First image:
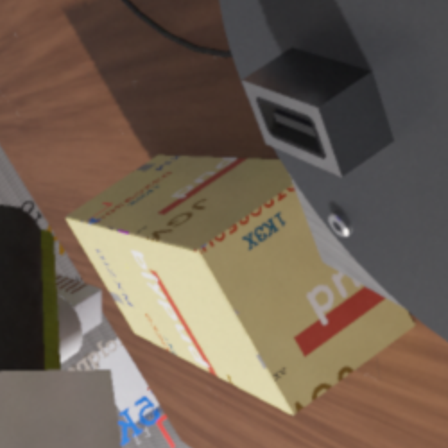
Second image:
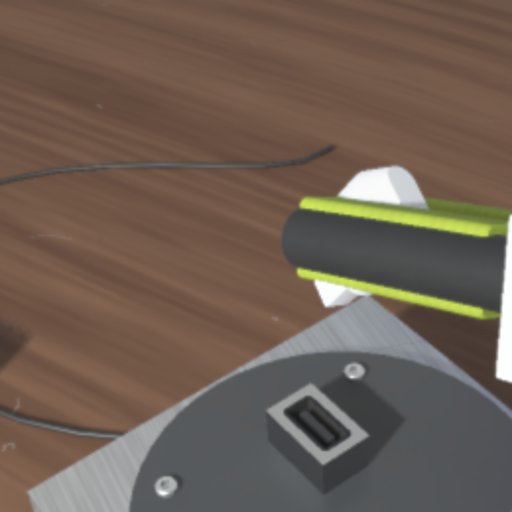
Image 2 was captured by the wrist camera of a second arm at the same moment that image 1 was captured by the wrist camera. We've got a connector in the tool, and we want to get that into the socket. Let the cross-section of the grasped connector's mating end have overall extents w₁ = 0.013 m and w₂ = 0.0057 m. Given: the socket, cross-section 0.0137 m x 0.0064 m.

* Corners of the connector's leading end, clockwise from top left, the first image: (33, 263), (102, 288), (102, 322), (34, 296)
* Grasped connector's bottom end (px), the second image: (323, 276)
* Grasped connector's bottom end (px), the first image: (67, 292)

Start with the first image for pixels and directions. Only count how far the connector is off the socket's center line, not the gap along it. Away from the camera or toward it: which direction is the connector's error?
Toward the camera.

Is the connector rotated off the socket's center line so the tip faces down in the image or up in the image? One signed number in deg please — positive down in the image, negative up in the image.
+2

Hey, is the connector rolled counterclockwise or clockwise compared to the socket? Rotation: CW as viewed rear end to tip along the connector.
Clockwise

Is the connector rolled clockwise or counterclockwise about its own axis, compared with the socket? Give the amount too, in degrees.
Clockwise, 9°
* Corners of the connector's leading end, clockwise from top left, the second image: (299, 248), (321, 247), (347, 305), (325, 307)
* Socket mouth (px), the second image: (316, 422)
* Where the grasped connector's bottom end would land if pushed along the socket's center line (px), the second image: (326, 432)
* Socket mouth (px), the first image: (290, 127)
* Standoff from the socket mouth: 45 mm

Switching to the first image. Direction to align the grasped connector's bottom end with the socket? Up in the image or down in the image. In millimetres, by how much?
Up, 2 mm

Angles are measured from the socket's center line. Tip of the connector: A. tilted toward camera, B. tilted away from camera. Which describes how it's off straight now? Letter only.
B

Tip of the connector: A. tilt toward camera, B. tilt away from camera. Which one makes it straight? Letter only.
A
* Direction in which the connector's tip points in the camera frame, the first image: [0.64, -0.33, 0.70]
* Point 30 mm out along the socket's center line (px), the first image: (138, 229)
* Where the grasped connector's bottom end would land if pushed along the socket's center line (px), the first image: (303, 132)
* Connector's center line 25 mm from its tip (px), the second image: (400, 202)
